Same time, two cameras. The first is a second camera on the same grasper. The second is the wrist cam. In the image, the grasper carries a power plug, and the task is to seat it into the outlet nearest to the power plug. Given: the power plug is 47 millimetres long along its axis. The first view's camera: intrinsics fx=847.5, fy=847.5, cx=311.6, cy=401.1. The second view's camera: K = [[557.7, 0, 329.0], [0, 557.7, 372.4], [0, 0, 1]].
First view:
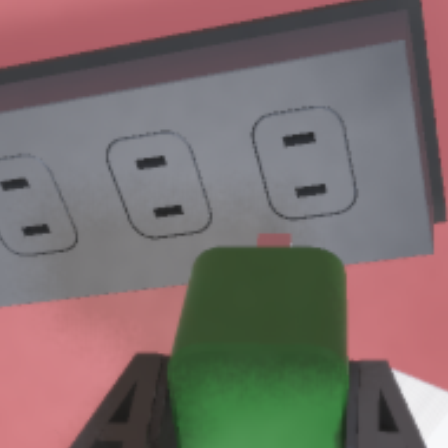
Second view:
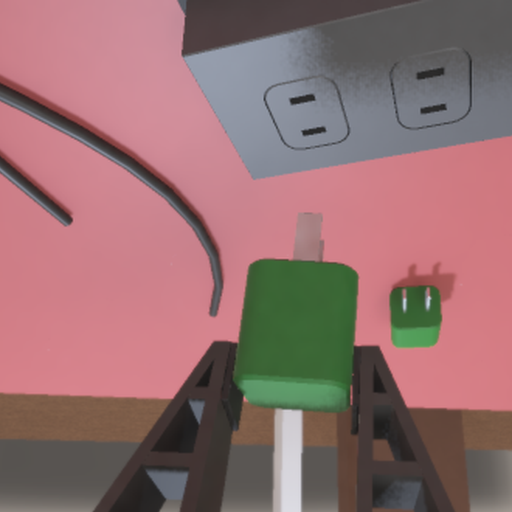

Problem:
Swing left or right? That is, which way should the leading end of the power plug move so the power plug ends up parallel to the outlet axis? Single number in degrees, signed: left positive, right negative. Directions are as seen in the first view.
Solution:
-5
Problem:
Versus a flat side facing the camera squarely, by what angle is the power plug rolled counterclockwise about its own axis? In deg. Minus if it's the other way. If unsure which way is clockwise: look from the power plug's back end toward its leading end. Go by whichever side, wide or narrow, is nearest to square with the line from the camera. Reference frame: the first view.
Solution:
7
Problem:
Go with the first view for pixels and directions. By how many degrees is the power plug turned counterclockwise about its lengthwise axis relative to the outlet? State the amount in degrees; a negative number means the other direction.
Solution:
-12
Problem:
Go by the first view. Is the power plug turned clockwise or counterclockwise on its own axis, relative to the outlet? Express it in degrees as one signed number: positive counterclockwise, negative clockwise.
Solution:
-12
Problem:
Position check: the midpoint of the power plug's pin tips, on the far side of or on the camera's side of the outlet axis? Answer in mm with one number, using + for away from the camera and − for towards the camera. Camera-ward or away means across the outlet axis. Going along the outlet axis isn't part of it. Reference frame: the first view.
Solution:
2.5
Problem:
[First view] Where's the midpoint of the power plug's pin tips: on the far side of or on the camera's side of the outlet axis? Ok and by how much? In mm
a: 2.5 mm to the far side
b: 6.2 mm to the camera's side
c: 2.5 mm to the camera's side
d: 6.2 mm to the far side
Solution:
a
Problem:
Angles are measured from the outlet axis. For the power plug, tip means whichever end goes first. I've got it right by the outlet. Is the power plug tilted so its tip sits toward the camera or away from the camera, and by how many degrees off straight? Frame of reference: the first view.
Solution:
Tip away from the camera, 3°
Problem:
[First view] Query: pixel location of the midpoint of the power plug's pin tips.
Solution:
(275, 265)
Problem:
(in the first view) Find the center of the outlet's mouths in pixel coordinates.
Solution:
(305, 165)
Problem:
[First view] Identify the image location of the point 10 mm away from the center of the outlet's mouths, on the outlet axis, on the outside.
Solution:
(299, 185)
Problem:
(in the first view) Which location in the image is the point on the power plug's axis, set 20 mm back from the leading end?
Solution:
(269, 322)
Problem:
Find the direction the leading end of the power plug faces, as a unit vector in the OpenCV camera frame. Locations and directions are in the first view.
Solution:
[0.02, -0.64, 0.77]
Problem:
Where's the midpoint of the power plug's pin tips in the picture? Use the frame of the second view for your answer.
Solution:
(311, 227)
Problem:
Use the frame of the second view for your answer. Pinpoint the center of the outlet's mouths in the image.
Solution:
(308, 115)
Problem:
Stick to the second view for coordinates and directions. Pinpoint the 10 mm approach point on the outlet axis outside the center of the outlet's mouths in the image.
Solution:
(308, 143)
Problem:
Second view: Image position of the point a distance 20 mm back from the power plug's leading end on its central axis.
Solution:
(304, 295)
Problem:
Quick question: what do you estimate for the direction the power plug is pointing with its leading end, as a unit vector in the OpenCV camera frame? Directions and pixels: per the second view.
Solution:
[0.08, -0.95, 0.29]
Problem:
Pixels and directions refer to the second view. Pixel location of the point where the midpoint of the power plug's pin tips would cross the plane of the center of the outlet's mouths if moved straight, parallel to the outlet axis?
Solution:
(311, 109)
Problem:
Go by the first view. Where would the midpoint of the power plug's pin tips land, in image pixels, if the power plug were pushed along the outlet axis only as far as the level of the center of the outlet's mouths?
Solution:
(300, 174)
